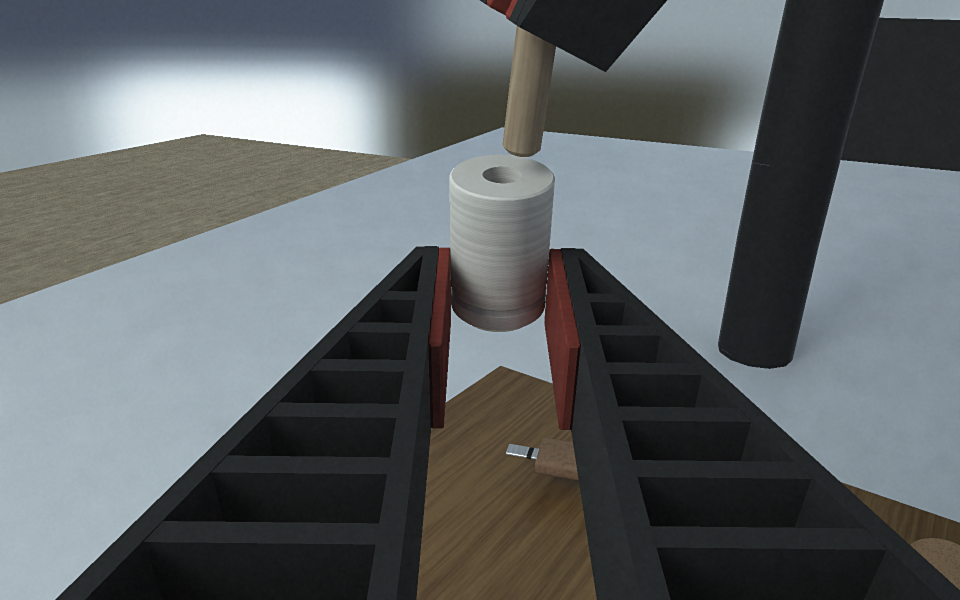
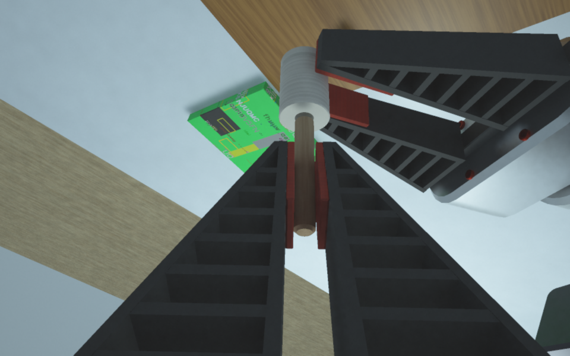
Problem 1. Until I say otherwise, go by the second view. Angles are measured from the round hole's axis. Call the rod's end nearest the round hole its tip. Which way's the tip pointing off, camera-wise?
Away from the camera.

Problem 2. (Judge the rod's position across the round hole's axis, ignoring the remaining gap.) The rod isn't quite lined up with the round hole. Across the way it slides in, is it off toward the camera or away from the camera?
toward
